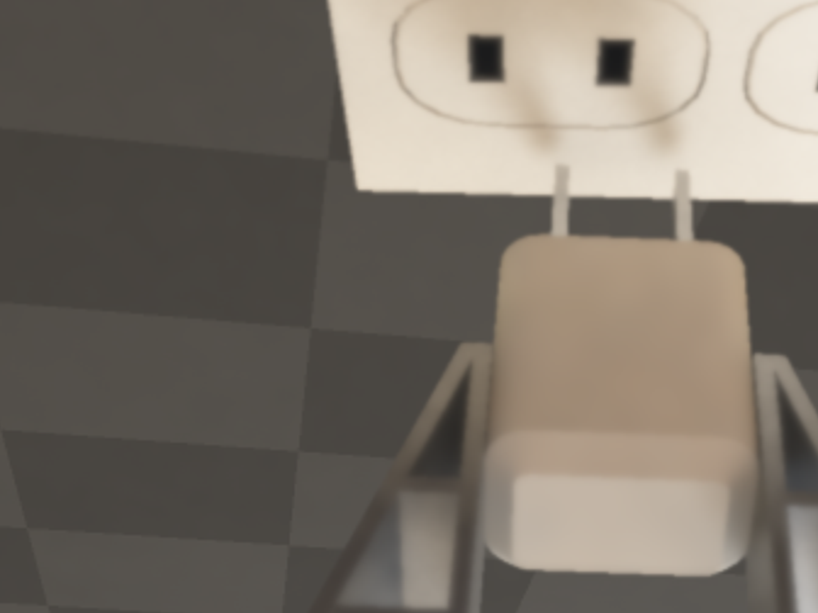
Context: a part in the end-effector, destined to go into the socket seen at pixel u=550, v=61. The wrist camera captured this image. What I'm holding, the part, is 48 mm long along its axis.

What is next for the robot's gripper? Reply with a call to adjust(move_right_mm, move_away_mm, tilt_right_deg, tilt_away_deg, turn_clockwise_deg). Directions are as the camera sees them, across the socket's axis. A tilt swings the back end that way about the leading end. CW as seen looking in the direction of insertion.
adjust(-7.4, -19.7, 1, 22, 0)
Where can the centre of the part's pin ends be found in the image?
[621, 188]
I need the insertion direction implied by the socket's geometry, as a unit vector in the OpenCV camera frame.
[0.01, -0.87, 0.50]
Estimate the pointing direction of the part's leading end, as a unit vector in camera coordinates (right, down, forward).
[0.01, -0.62, 0.79]
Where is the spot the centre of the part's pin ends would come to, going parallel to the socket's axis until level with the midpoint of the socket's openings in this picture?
[621, 164]
